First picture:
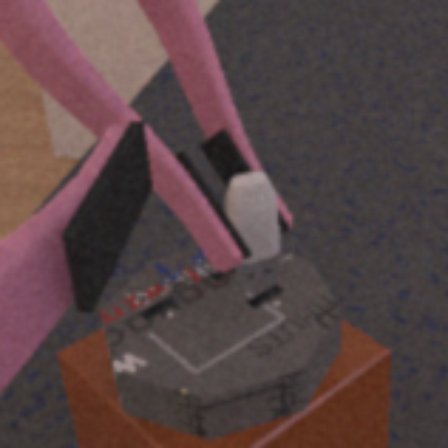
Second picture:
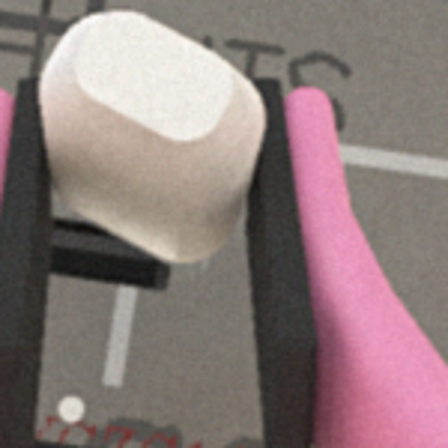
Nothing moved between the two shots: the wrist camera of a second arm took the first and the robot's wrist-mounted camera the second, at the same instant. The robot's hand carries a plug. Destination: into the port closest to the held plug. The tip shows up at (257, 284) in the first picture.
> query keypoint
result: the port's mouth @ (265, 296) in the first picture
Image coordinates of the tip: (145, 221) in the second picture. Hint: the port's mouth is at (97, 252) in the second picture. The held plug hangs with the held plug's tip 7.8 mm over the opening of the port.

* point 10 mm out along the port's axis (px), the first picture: (264, 270)
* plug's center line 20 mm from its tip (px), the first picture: (253, 230)
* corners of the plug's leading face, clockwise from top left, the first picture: (236, 285), (273, 274), (279, 282), (241, 294)
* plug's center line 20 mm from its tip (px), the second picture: (149, 153)
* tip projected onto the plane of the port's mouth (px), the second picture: (145, 243)
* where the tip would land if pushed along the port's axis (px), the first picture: (259, 304)
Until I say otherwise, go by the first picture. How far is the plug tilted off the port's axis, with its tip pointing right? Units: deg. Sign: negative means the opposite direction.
0
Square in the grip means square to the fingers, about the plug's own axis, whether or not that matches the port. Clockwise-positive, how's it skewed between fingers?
+29°
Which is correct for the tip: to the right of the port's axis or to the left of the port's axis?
left
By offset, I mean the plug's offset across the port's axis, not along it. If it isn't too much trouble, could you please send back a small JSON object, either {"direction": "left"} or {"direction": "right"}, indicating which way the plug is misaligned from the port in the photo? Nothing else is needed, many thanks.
{"direction": "left"}
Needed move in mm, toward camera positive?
-3.4 mm
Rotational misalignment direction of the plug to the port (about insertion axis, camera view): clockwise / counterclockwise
clockwise
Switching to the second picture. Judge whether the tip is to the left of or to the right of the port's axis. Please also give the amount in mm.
4.0 mm right
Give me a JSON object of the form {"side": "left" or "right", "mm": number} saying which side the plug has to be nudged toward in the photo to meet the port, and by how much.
{"side": "left", "mm": 4.0}
